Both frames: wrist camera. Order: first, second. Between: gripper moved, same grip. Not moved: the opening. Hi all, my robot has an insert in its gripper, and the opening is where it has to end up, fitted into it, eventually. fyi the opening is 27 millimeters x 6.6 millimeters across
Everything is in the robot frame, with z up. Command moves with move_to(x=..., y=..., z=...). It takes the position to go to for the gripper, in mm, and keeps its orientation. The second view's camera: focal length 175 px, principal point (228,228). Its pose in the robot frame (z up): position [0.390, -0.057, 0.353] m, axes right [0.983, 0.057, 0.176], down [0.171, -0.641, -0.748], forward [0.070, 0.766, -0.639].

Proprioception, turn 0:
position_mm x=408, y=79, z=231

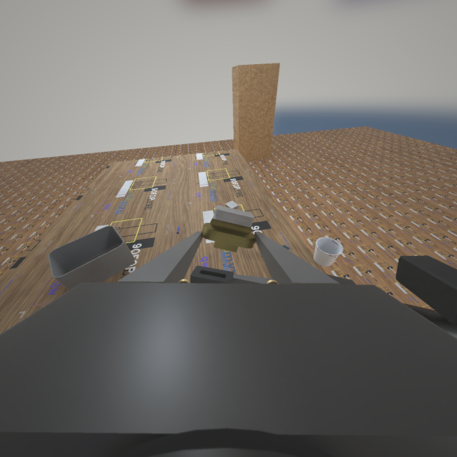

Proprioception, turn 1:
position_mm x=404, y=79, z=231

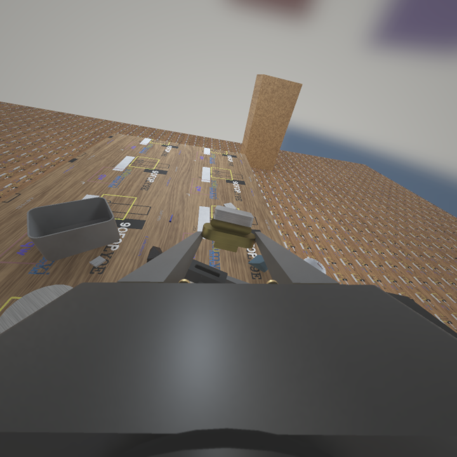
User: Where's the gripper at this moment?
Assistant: x=404, y=79, z=231

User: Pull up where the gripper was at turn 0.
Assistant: x=408, y=79, z=231

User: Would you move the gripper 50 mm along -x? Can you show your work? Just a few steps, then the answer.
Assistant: Now at x=404, y=79, z=231
Move by x=-50, y=0, z=0
x: 404 - 50 = 354
y: 79 + 0 = 79
z: 231 + 0 = 231
Final answer: move_to(x=354, y=79, z=231)
